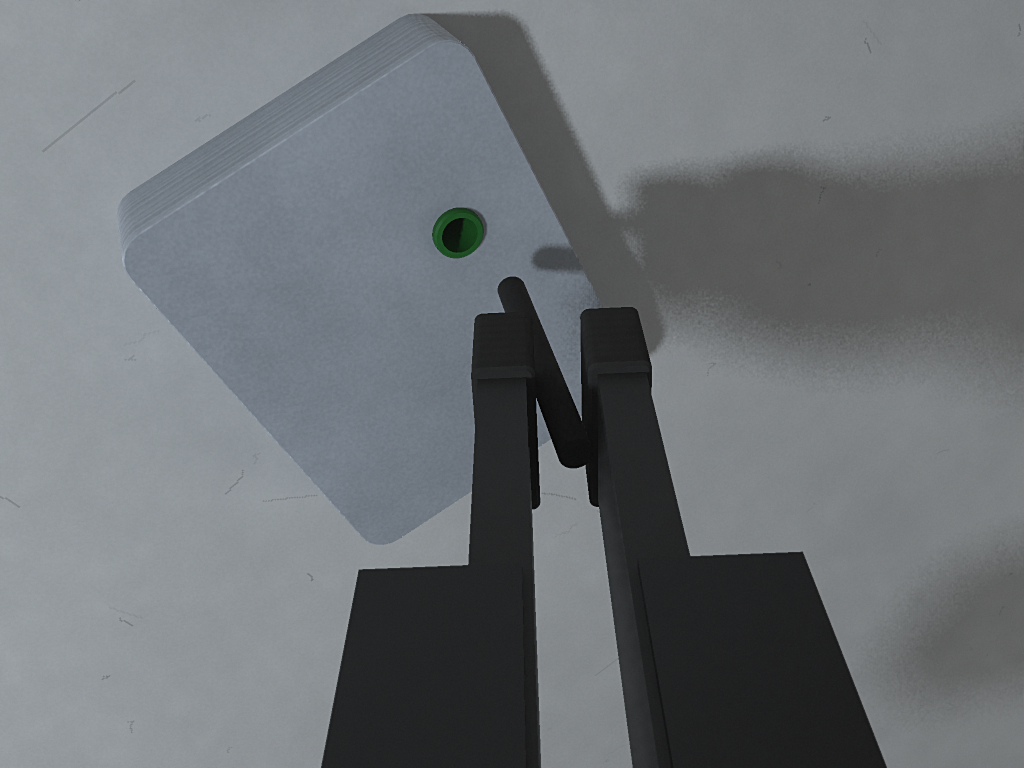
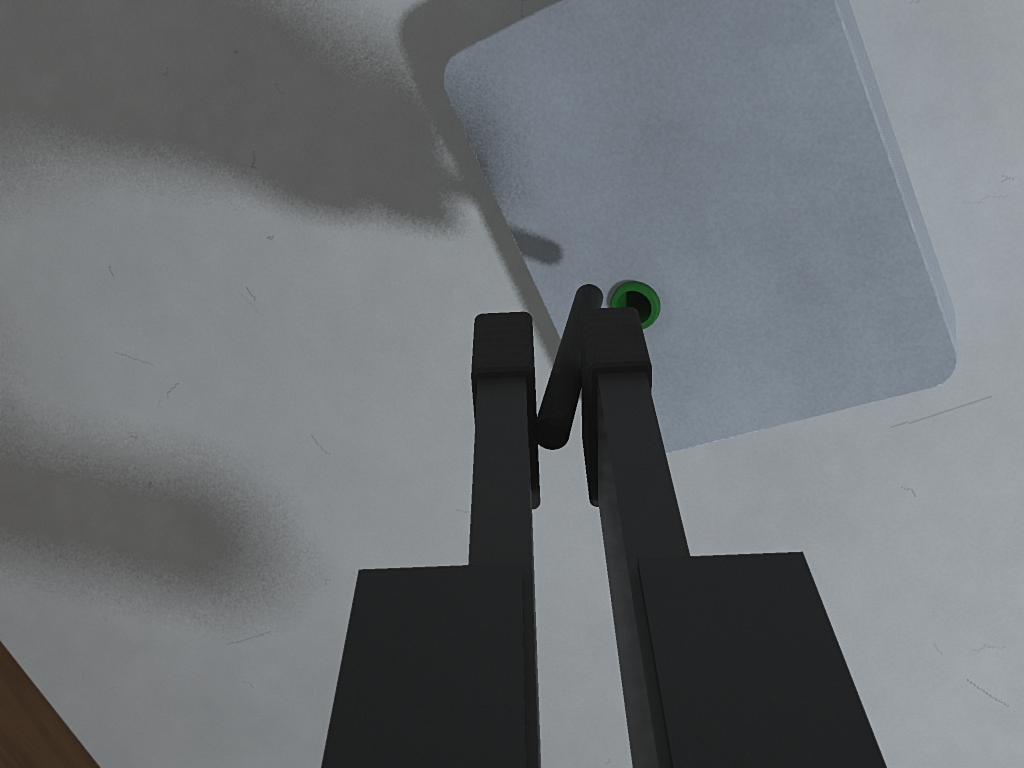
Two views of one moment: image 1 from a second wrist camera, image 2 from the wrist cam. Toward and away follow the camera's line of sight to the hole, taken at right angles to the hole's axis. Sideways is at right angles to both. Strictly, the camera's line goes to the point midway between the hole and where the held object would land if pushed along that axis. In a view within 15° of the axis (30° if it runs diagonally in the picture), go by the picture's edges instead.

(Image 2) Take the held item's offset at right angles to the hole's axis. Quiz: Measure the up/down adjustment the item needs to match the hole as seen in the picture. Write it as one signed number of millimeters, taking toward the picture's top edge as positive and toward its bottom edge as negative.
-6.2 mm
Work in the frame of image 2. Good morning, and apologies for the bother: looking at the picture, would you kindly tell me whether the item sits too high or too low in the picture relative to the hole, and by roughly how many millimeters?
Too high, by 6.2 mm
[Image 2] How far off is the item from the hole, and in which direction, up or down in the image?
6.2 mm up
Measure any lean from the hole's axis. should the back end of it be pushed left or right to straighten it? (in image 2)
left
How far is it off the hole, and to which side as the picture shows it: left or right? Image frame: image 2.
5.7 mm to the left
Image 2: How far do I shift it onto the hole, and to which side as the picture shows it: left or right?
5.7 mm to the right
